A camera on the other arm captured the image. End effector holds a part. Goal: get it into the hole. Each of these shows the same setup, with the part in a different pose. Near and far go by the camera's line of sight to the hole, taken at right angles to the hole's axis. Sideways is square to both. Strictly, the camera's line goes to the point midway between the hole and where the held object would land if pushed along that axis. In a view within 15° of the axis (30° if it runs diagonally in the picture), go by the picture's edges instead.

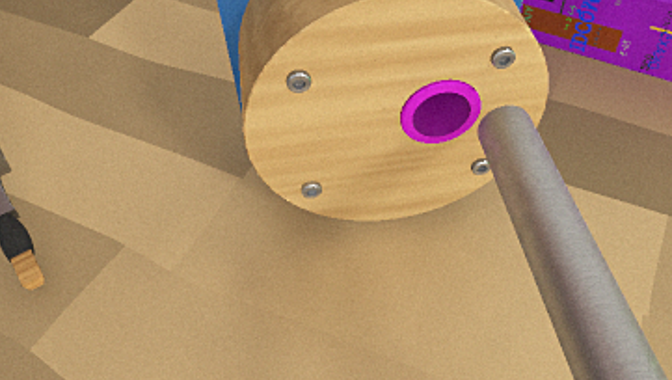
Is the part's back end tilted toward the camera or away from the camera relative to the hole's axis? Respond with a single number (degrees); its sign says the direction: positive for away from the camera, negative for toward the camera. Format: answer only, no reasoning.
-9
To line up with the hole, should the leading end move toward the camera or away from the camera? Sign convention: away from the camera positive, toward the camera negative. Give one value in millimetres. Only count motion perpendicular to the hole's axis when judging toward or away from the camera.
0.4

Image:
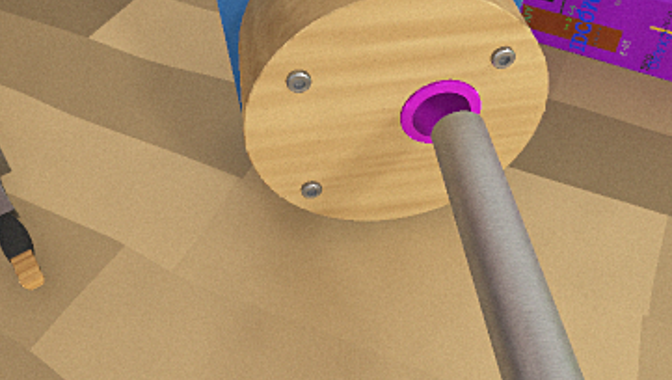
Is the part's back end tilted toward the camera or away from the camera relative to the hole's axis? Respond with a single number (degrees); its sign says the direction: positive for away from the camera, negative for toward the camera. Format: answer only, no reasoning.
-2
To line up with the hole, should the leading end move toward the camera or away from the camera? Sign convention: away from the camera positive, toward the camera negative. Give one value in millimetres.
5.8

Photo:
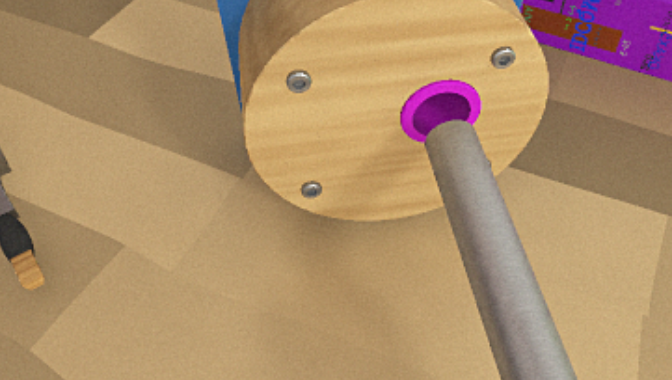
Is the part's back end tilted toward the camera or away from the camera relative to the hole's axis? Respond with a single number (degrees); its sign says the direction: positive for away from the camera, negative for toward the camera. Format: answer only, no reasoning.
0
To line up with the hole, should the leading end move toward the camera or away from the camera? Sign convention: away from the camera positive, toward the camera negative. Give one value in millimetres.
0.0

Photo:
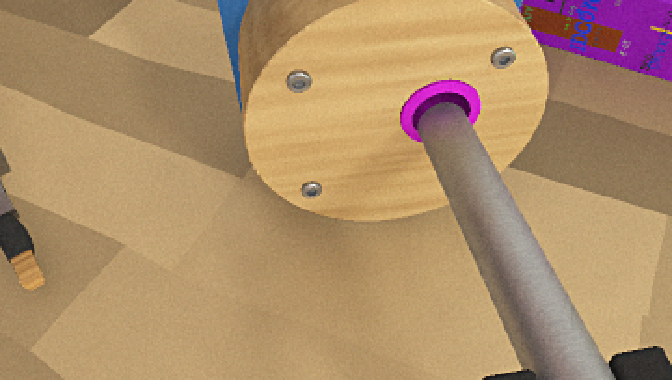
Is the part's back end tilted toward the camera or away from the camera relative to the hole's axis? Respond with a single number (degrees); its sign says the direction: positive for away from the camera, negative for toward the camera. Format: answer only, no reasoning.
-8
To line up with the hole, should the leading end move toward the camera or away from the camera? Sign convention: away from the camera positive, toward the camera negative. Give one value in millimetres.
-1.7

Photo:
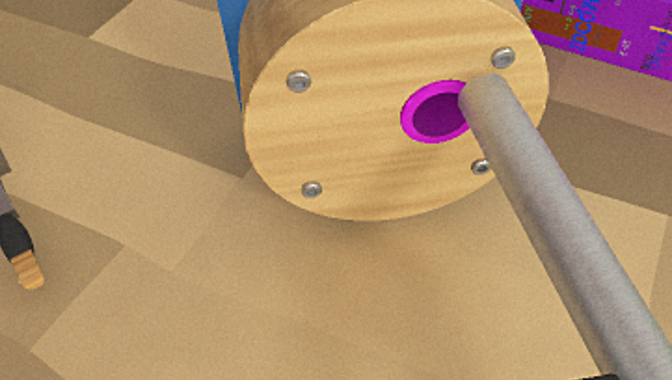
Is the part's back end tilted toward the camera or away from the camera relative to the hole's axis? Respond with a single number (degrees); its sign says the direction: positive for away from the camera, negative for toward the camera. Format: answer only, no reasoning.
3
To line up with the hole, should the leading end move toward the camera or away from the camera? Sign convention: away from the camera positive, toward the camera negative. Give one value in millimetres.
3.8

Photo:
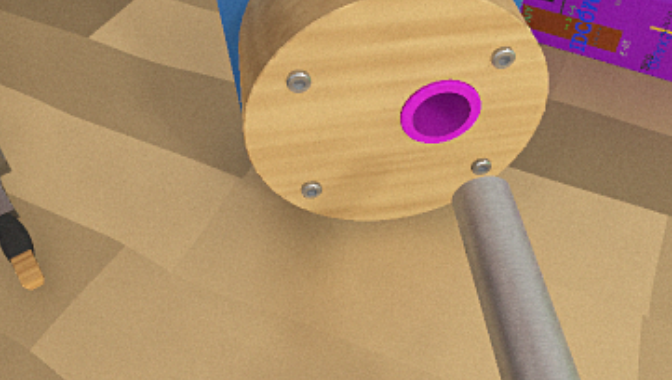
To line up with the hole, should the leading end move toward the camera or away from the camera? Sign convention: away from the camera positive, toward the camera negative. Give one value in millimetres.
4.3

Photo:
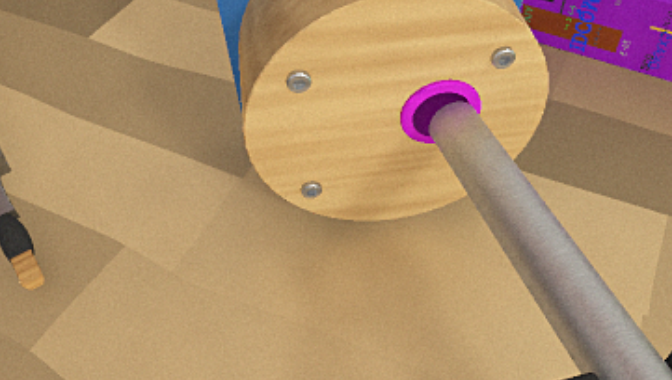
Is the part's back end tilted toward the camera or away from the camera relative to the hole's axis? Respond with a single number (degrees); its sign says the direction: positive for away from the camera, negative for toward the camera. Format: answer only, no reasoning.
-3
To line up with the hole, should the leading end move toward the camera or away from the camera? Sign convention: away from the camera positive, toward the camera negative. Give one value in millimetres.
-2.0

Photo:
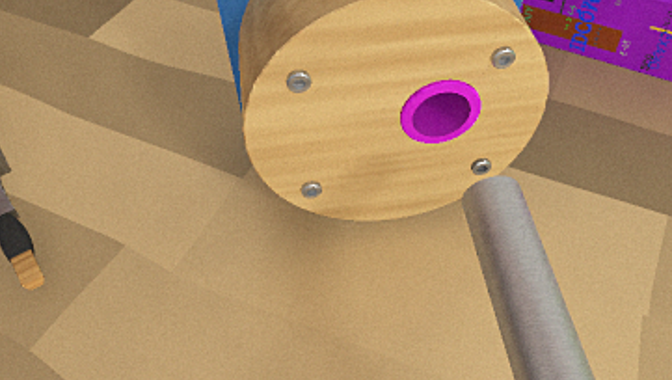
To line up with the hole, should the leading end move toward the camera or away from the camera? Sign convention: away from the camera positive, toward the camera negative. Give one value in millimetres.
4.3
